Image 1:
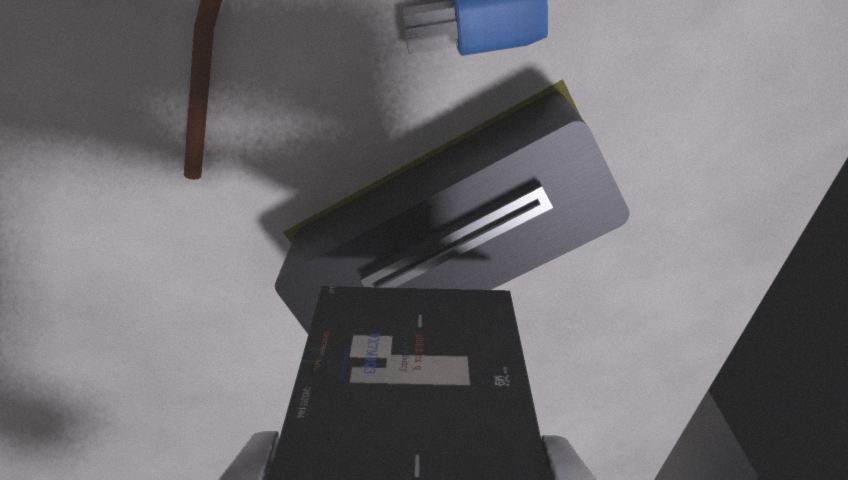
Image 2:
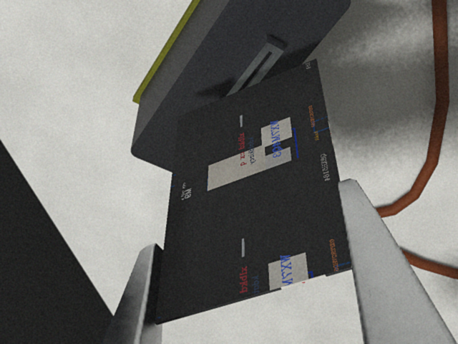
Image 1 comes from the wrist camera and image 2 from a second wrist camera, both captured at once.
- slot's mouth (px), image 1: (454, 244)
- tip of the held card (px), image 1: (415, 289)
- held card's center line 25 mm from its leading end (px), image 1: (414, 338)
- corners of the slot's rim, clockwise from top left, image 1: (376, 282), (534, 201), (536, 205), (378, 285)
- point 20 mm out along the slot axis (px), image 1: (457, 276)
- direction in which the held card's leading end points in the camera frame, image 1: [0.01, -0.43, 0.90]
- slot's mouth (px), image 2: (230, 104)
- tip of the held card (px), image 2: (244, 89)
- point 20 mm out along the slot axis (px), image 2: (230, 139)
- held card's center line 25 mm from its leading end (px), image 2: (245, 135)
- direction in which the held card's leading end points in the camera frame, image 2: [0.01, -0.69, 0.72]
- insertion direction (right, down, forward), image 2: [0.00, -0.71, 0.71]
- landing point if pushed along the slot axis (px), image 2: (244, 74)
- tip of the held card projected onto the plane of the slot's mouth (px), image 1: (416, 274)

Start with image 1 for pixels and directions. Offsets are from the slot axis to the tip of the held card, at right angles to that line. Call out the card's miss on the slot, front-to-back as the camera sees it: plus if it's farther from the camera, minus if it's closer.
+9.4 mm

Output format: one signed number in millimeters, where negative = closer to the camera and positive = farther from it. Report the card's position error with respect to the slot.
9.4

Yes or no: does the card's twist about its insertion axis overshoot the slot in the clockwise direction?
Yes

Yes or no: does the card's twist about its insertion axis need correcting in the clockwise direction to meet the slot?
No

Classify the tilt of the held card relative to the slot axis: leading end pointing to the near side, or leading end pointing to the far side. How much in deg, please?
1.1° to the near side

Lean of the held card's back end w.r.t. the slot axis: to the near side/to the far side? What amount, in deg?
1.1° to the far side
